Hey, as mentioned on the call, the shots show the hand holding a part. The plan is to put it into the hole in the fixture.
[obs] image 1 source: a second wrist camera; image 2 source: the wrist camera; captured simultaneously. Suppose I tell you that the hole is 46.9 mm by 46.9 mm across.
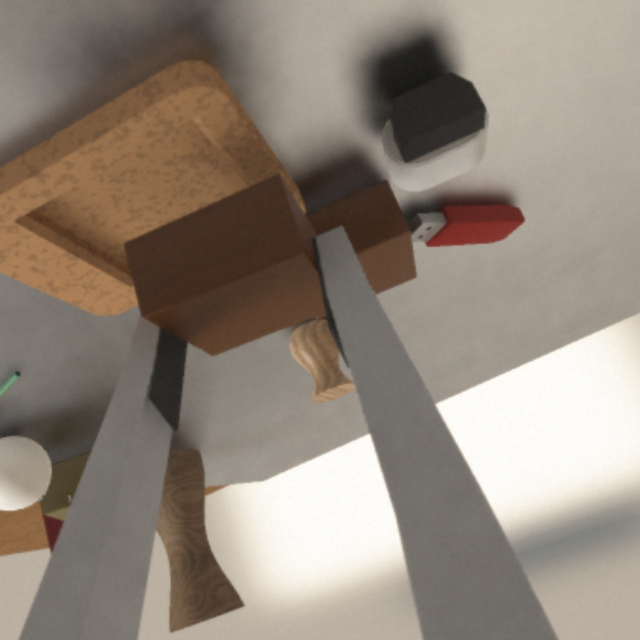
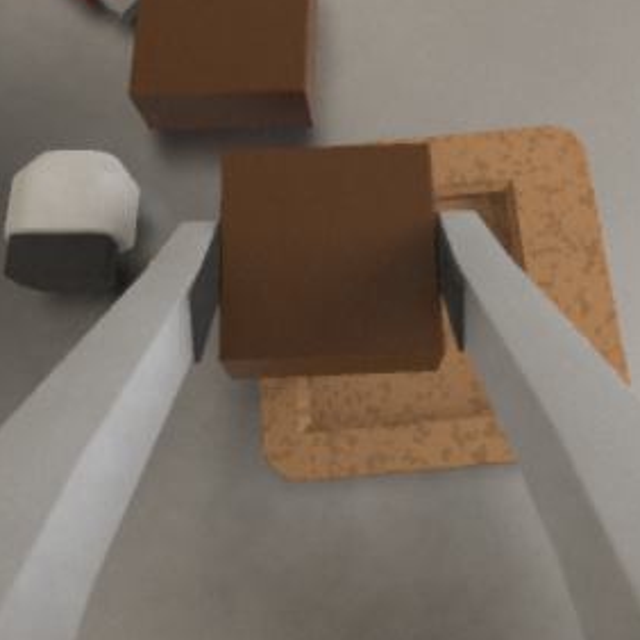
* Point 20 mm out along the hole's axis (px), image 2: (410, 275)
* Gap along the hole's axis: 14.8 mm
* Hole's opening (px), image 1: (158, 216)
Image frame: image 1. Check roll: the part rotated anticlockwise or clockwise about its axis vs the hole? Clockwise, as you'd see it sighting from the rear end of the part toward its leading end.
Clockwise
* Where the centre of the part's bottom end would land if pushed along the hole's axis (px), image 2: (337, 294)
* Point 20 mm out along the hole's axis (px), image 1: (179, 281)
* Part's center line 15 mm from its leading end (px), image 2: (329, 254)
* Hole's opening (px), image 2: (410, 300)
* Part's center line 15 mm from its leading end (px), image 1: (246, 293)
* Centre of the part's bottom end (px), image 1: (231, 241)
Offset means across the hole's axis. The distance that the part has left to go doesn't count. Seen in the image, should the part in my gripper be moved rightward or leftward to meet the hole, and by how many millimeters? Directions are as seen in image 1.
Leftward, 15.7 mm
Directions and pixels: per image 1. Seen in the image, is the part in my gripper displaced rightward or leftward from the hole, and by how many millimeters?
Rightward, 15.7 mm
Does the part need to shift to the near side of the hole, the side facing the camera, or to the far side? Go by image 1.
far
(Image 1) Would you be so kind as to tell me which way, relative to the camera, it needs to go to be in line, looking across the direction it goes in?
Away from the camera
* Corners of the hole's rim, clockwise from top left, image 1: (25, 221), (193, 125), (268, 212), (133, 282)
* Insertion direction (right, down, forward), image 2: [0.05, 0.38, 0.92]
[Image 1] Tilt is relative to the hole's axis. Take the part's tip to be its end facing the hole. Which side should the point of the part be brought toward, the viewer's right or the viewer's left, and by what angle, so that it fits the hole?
The viewer's left, 2.6°
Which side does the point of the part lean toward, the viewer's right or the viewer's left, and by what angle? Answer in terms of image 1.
The viewer's right, 2.6°
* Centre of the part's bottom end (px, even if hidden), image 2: (331, 276)
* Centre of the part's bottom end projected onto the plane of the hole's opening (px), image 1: (214, 194)
